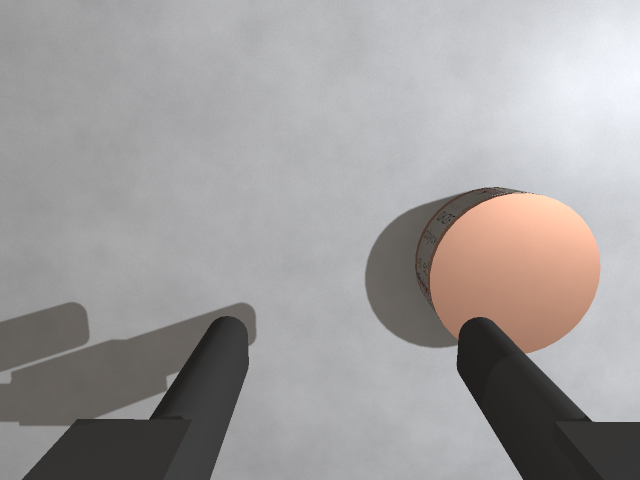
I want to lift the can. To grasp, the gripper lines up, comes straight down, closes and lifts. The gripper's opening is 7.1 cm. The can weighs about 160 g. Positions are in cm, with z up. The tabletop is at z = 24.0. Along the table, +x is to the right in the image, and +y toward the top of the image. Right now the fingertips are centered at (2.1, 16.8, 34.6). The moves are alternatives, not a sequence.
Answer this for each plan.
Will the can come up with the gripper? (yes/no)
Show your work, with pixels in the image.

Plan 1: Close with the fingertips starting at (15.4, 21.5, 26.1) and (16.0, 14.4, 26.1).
Open fingertips: (601, 188) and (595, 318)
Their height above the table: 2.1 cm
Way in: clear.
The fingers overlap it by 1.4 cm from their tips.
They only catch its edge, so the first finger pushes it aside.
Answer: no

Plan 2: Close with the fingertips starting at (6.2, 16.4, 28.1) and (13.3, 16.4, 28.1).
Open fingertips: (425, 295) and (570, 295)
Their height above the table: 4.1 cm
Way in: clear.
Between the pads: nothing. They close 0.6 cm short of it.
Answer: no
